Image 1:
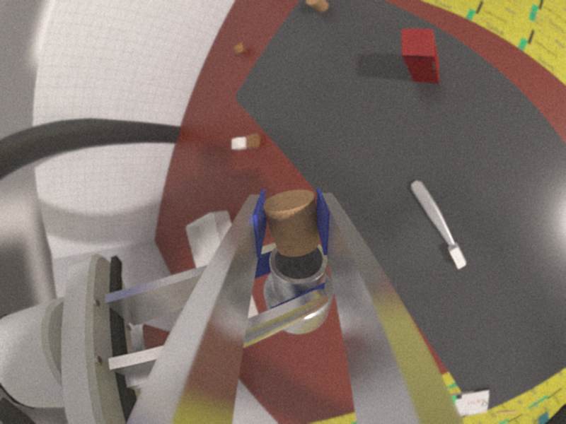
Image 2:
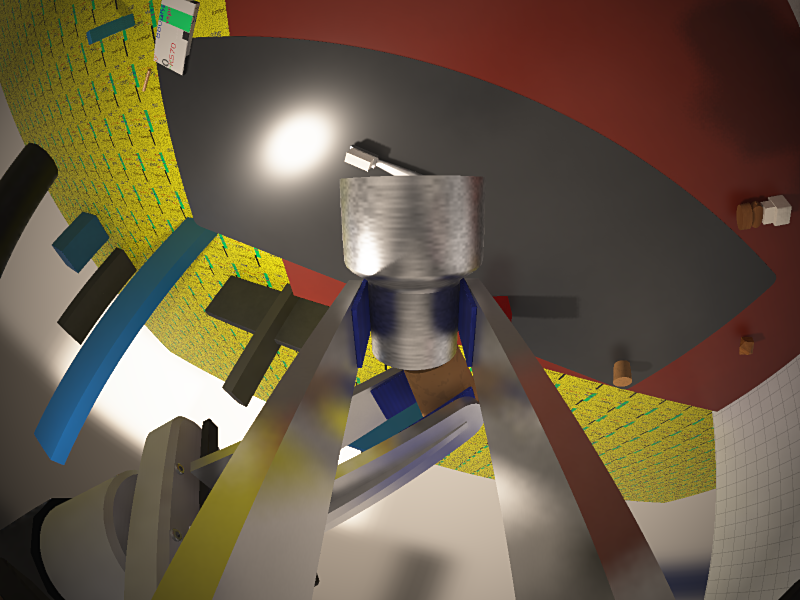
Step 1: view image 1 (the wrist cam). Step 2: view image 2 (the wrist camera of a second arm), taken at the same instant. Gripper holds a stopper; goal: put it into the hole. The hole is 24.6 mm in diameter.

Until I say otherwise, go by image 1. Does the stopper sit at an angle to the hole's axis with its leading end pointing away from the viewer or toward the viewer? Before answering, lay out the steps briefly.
Leading end at (298,244)
20 mm back along its center line: (290,208)
If it were straight, that would be at (297,216)
The difference has a component of 9.6 px away from the viewer
At about 1.48 px/mm, that's 9.6 / 1.48 = 6.5 mm
Its back end leans asin(6.5 / 20) = 19° that way, so its leading end points toward the viewer
Final answer: Toward

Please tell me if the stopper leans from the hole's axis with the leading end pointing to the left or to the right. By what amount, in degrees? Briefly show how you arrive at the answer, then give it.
Leading end at (298,244)
20 mm back along its center line: (290,208)
If it were straight, that would be at (297,216)
The difference has a component of 7.7 px to the left
At about 2.16 px/mm, that's 7.7 / 2.16 = 3.6 mm
Its back end leans asin(3.6 / 20) = 10° that way, so its leading end points to the right
Final answer: Right, 10°

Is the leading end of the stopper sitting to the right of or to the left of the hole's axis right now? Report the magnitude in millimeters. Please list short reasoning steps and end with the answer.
Leading end at (298,244), hole at (298,258)
Gap along the axis ≈ 4.4 mm
Pushed straight in, it lands at (298,249)
Its miss has a component of 0.5 px to the left
Scale that way ≈ 1.93 px/mm
Offset = 0.5 / 1.93 = 0.3 mm
Final answer: Left, 0.3 mm

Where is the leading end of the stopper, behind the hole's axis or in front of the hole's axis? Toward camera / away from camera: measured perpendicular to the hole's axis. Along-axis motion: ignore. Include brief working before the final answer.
Image 1: leading end at (298,244), hole at (298,258)
Image 2: leading end at (429,354), hole at (414,347)
Let g be the gap along the axis, d the offset away from image 1's camera, and s the offset to the right in image 1
s ≈ -0.3 mm
In image 1 it looks 7.5 mm out along the axis: 0.58 g + 0.82 d = 7.5
In image 2 it looks 2.4 mm out along the axis: 0.87 g - 0.24 d - 0.43 s = 2.4
Solving: g = 4.3 mm, d = 6.1 mm
Final answer: Behind

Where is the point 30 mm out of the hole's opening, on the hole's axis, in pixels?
(298,216)

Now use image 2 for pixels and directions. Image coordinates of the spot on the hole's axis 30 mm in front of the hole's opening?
(414,412)

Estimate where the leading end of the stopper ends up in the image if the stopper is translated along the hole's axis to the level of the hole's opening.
(429,344)

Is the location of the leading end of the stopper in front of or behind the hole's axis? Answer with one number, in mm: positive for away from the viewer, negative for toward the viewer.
2.9
